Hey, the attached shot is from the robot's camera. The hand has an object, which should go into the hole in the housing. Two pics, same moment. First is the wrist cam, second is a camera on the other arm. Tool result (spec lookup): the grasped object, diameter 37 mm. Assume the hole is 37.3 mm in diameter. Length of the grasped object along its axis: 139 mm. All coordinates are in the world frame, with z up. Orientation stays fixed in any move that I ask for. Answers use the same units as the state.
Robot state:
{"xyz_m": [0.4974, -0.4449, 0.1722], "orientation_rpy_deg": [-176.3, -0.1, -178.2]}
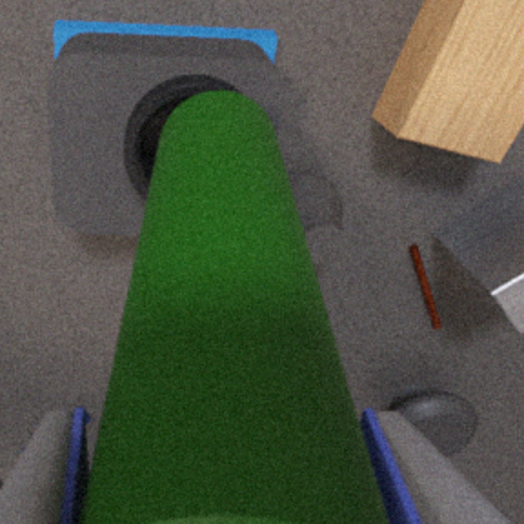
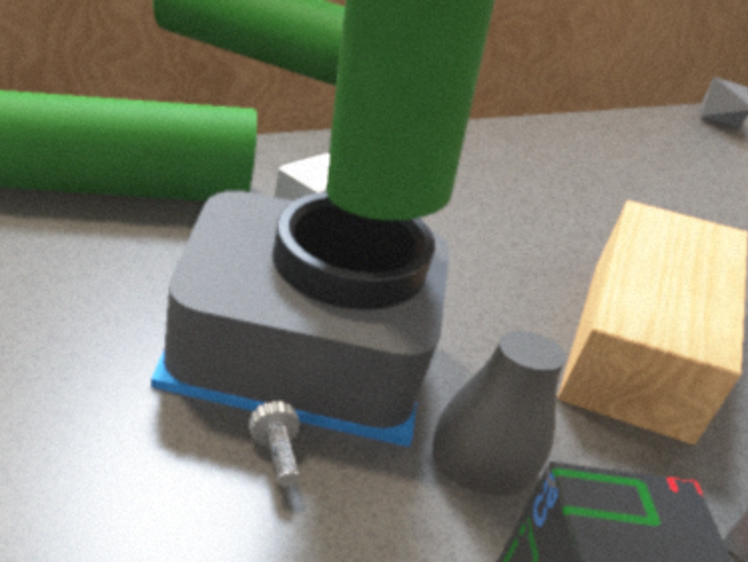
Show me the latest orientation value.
[-176.3, -0.1, -178.2]

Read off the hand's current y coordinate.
-0.4449 m
